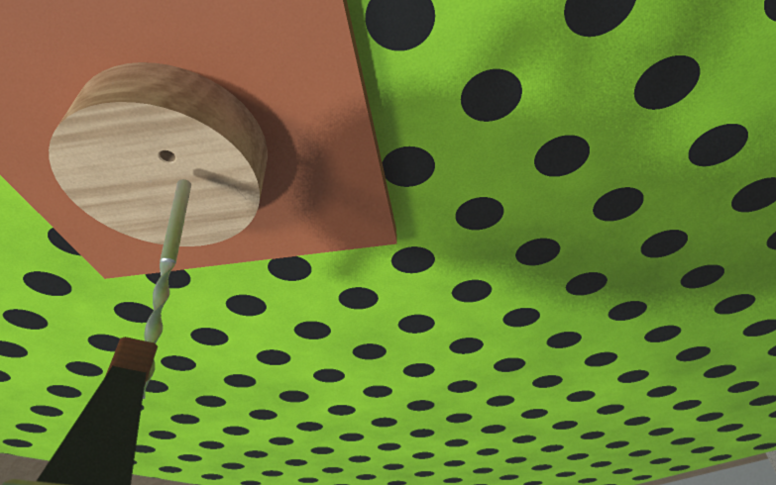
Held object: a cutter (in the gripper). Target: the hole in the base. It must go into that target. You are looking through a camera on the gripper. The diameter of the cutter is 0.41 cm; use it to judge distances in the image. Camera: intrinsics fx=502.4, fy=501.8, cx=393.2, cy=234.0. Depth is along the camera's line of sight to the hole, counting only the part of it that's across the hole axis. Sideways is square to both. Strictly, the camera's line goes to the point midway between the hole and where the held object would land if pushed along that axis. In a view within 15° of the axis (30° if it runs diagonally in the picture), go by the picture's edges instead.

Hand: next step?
Swing the cutter's rear end 5° left, pivoting on its leading end. Shift the cutter 7 mm left and 2 mm toward the camera. Then guide it straight in.
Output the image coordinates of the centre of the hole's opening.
(167, 156)
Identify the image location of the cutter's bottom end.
(184, 183)
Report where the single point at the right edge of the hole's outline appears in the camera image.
(175, 159)
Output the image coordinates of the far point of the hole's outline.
(165, 161)
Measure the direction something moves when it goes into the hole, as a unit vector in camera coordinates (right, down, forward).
[-0.03, -0.76, 0.65]
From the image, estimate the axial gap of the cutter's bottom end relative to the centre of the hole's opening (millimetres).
6 mm
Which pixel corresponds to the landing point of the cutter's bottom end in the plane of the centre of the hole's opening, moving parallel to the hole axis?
(189, 170)
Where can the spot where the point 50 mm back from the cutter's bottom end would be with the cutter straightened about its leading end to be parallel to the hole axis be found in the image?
(135, 325)
